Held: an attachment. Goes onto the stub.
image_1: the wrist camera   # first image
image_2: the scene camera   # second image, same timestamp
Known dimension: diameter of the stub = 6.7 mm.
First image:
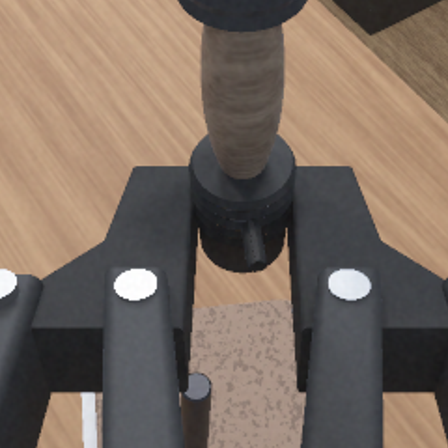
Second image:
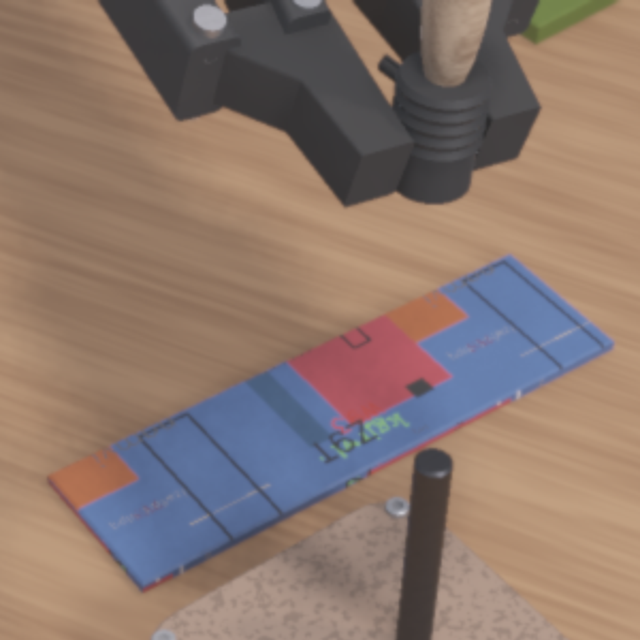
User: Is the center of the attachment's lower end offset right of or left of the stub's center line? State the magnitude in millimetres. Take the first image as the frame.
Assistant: right, 6 mm
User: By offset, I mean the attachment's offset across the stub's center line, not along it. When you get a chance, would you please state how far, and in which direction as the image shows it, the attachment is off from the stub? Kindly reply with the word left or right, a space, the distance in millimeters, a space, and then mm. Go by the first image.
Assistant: right 6 mm
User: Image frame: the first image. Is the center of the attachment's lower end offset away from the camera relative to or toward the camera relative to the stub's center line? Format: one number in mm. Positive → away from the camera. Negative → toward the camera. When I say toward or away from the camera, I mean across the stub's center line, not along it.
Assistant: 0
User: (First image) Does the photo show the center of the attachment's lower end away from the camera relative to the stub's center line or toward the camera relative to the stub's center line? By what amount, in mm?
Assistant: 0 mm
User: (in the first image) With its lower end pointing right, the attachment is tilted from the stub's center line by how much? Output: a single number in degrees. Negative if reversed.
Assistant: 3
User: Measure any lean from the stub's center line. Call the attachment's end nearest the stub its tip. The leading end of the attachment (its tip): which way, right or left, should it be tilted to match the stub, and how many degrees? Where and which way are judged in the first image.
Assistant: Left, 3°
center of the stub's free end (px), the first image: (196, 386)
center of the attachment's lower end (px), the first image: (242, 237)
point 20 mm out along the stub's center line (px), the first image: (197, 348)
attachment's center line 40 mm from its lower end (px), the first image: (242, 22)
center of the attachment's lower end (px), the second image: (428, 180)
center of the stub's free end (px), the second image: (433, 460)
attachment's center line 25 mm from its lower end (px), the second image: (452, 29)
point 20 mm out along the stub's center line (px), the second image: (443, 374)
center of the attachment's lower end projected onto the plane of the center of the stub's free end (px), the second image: (400, 471)
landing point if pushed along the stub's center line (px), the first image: (225, 389)
